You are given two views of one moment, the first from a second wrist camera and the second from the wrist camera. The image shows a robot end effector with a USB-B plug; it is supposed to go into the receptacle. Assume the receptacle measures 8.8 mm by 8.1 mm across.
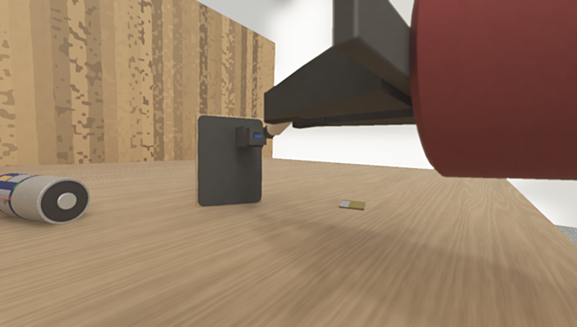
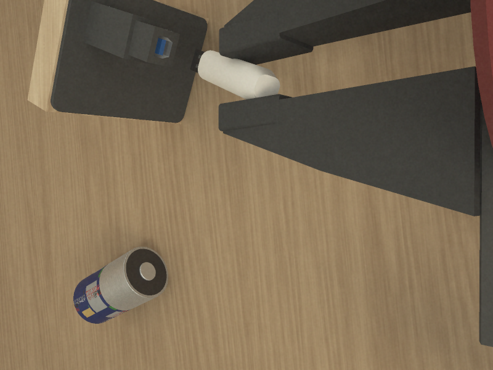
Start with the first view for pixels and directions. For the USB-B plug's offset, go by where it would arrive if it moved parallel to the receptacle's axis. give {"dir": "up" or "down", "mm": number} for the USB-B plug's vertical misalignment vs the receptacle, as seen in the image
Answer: {"dir": "up", "mm": 1.1}
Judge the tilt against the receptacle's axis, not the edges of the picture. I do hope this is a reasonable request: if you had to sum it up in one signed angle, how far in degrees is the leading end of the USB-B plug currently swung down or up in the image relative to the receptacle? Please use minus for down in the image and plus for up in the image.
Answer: -20.9°
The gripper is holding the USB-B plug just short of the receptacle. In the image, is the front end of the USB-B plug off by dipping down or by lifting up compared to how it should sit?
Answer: down
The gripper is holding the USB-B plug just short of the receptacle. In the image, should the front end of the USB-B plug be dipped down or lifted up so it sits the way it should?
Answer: up
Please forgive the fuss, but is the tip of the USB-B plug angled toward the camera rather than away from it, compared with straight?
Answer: Yes
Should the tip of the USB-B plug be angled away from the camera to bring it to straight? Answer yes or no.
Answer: yes
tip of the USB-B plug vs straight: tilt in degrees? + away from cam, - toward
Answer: -3.1°
